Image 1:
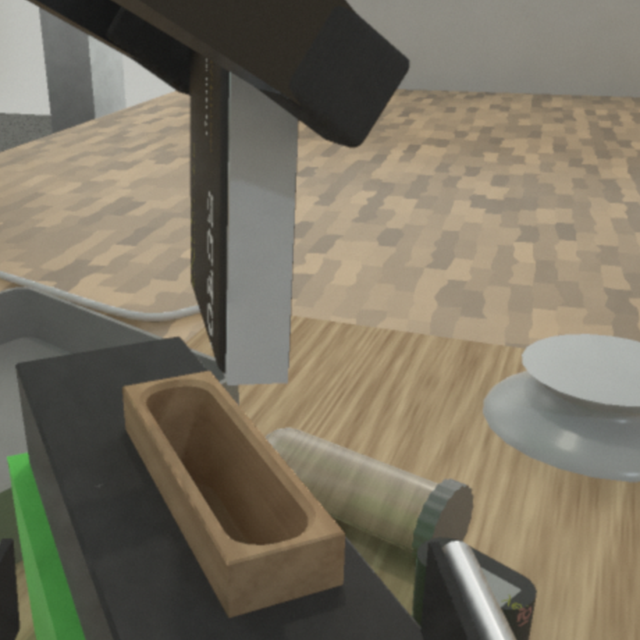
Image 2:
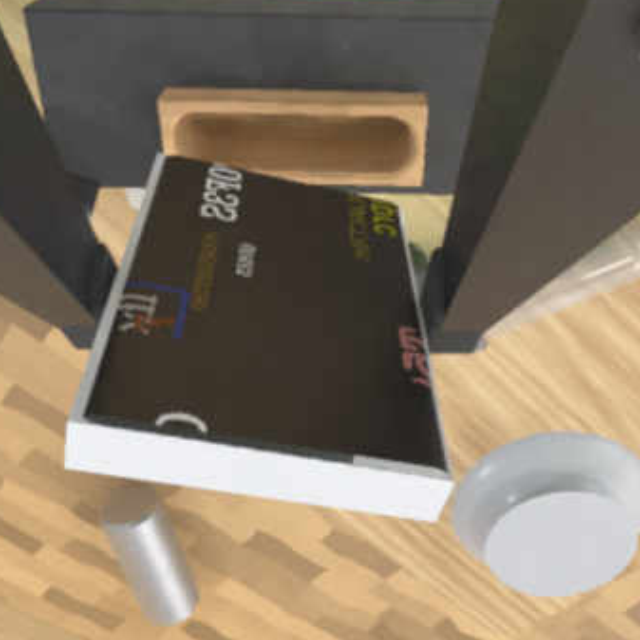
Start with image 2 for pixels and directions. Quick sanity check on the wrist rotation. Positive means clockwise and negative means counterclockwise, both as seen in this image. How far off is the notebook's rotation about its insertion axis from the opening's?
13.3°
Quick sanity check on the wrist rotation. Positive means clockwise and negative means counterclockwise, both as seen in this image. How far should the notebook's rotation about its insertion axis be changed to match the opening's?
-13.3°
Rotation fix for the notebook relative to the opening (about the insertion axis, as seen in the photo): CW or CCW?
CCW
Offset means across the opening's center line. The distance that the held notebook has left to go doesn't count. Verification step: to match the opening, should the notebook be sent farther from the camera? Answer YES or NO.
NO
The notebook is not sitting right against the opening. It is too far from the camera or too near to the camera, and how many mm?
Too far from the camera, by 3.6 mm.
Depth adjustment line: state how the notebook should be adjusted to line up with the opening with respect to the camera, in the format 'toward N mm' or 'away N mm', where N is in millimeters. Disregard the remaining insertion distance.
toward 3.6 mm
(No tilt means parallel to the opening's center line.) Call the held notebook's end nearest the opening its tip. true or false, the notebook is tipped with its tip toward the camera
true
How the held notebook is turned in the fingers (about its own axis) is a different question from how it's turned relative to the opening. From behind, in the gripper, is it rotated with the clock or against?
with
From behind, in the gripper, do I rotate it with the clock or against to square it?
against
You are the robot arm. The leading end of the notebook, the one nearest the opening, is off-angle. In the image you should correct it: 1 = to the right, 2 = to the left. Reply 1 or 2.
1
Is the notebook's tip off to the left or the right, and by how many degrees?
The left, 4.0°
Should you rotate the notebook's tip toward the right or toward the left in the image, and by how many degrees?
Toward the right, 4.0°
